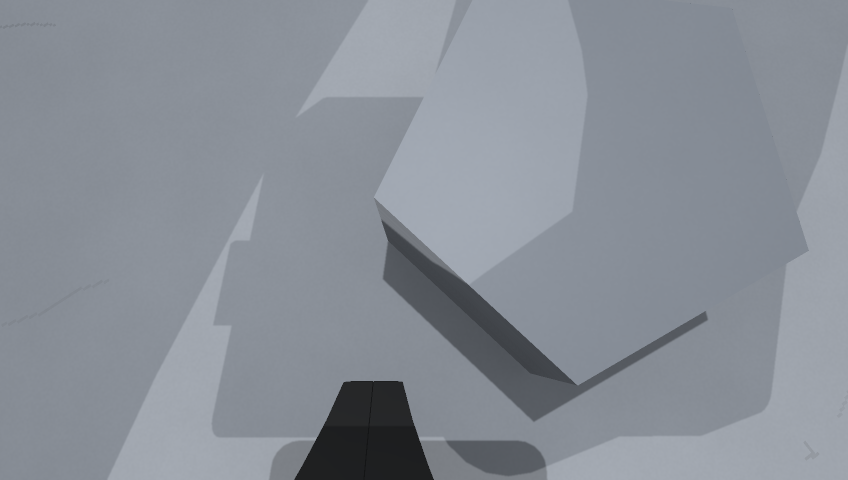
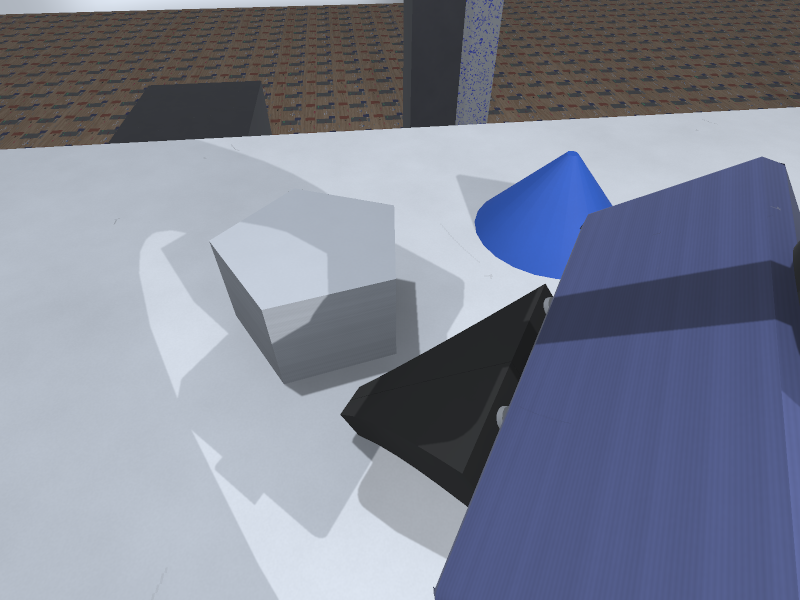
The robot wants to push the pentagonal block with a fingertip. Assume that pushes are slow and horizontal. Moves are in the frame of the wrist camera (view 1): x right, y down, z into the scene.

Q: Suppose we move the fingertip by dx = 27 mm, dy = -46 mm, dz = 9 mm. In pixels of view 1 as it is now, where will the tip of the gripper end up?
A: [496, 177]

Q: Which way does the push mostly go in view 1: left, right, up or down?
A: up

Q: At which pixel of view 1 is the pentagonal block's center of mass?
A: [565, 188]

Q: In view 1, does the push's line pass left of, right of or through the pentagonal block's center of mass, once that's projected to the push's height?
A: Left of it

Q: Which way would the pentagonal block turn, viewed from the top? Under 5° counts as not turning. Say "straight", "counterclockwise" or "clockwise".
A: clockwise

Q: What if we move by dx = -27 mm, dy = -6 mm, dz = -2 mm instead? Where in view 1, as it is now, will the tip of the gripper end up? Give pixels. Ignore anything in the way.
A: [245, 366]
